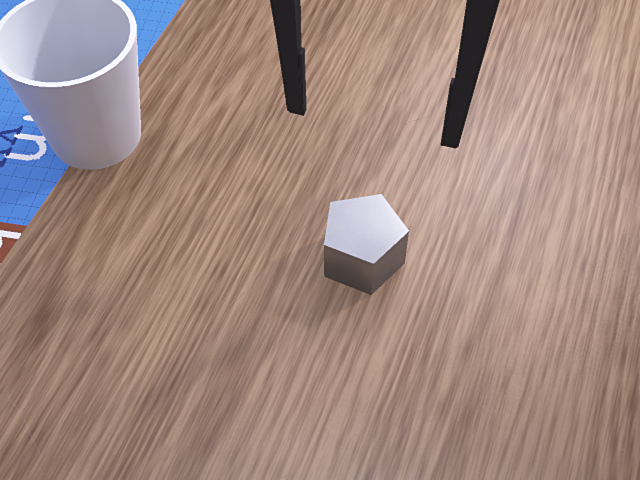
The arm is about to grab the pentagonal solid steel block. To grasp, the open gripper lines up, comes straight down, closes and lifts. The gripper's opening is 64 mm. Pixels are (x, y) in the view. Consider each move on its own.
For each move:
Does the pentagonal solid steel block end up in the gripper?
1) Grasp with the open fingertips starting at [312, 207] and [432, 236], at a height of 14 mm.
No.
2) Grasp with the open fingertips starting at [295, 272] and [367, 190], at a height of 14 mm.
No.
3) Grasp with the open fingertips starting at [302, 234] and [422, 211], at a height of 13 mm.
Yes.
